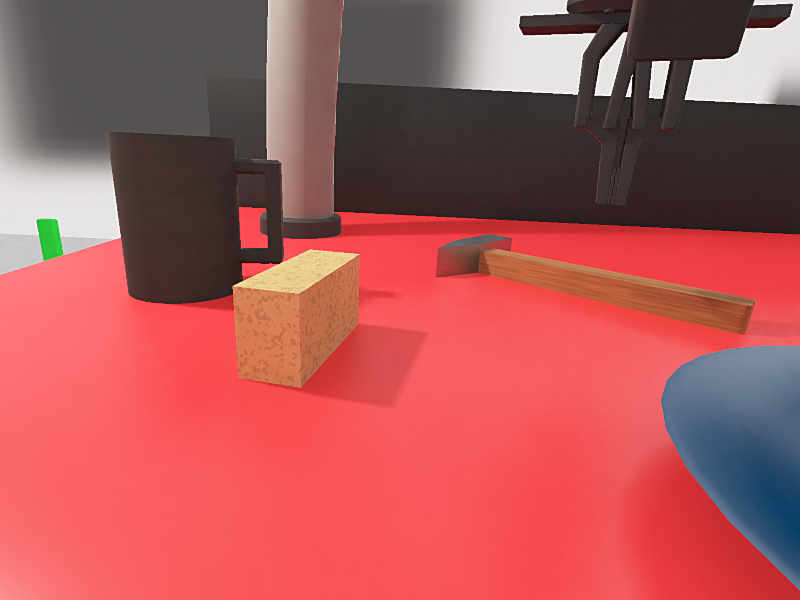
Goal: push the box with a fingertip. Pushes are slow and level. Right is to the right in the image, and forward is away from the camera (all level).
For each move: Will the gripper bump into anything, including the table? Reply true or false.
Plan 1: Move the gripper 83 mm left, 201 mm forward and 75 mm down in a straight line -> true
